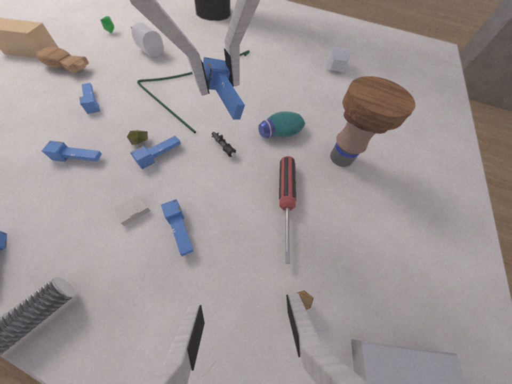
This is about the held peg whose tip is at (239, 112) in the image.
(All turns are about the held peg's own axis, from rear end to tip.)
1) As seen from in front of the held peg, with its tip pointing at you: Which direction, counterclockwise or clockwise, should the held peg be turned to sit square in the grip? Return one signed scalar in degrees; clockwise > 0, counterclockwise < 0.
-21.5
